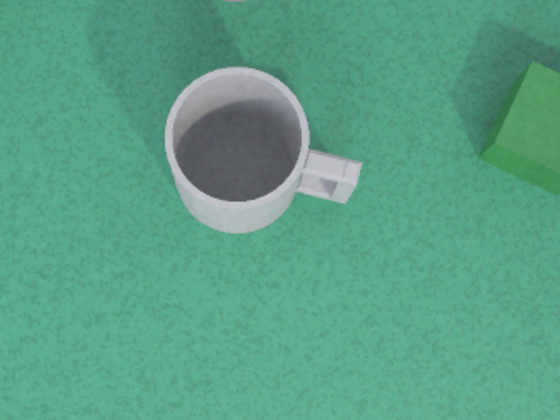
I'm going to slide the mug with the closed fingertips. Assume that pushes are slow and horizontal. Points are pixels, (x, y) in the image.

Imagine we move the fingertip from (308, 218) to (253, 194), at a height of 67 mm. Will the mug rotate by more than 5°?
Yes
